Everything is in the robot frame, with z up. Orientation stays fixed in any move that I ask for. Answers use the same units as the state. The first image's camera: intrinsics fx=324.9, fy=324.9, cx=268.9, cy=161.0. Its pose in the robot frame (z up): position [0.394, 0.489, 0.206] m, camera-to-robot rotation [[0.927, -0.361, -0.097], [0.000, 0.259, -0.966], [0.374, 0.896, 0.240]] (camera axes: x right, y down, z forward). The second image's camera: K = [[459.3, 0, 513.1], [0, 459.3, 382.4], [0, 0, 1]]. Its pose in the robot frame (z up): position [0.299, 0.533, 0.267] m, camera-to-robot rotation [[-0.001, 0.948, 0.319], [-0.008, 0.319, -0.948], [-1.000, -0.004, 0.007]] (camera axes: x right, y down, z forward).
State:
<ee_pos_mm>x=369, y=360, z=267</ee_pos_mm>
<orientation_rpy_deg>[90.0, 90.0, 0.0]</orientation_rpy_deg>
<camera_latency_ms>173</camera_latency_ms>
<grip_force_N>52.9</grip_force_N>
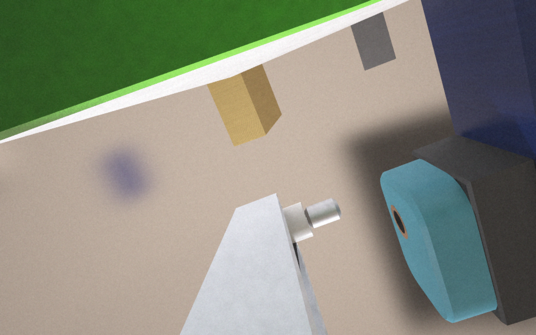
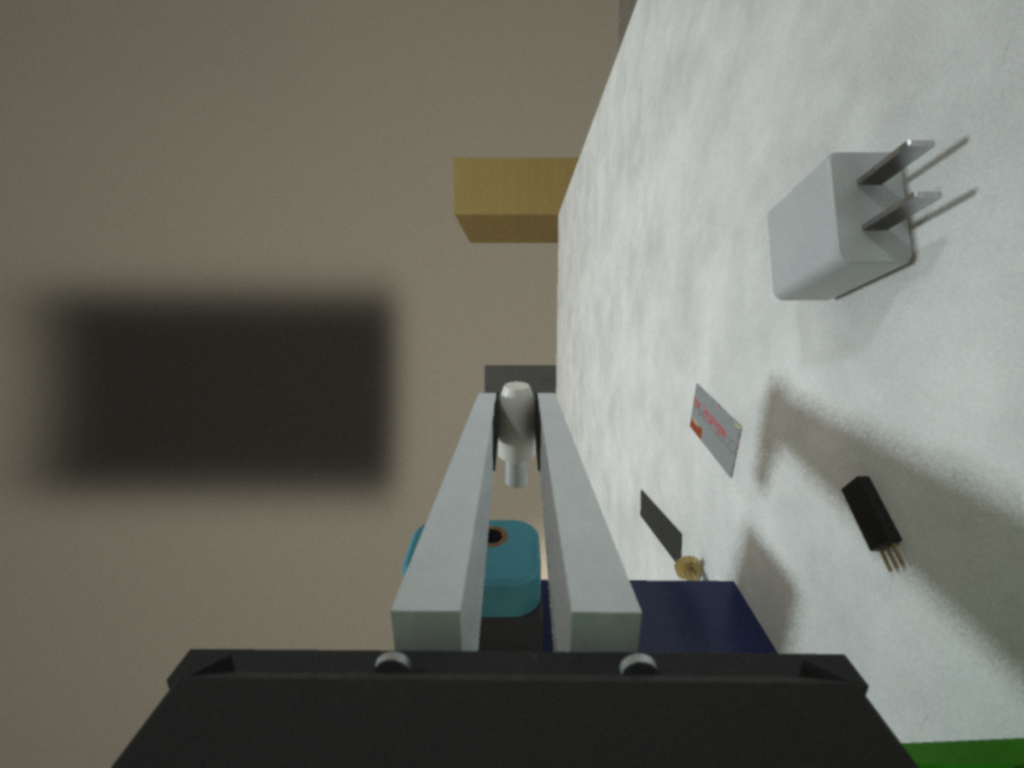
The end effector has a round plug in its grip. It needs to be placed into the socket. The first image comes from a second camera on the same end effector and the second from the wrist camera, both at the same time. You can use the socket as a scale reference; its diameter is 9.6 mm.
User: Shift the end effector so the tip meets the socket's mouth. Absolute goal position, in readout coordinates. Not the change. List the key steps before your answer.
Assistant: Now at x=369, y=360, z=267
Move by x=19, y=9, z=10
x: 369 + 19 = 388
y: 360 + 9 = 369
z: 267 + 10 = 277
So: x=388, y=369, z=277
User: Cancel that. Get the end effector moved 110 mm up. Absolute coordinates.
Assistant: x=369, y=360, z=377
